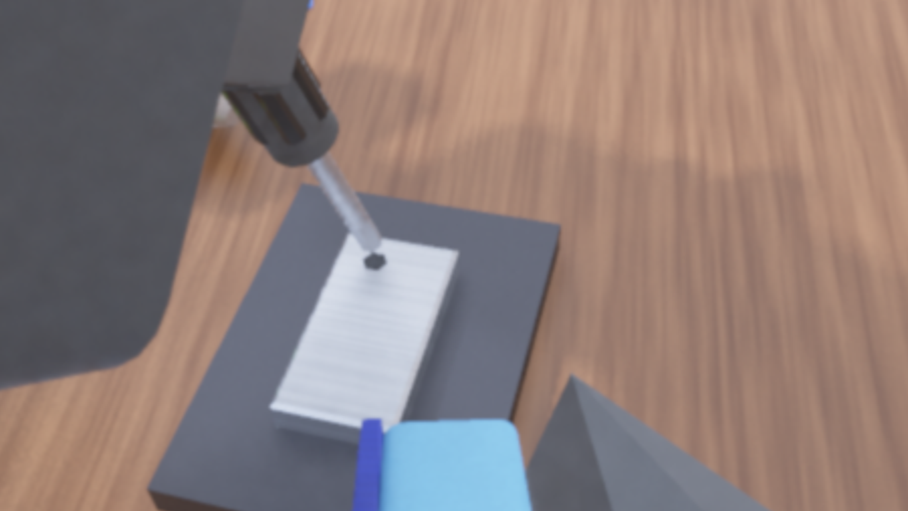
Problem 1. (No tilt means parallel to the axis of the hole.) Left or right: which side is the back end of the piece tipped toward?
Left

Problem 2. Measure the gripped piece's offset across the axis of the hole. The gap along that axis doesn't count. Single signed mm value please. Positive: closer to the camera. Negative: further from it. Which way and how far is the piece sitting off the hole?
-1

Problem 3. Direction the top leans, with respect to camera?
Toward the camera.
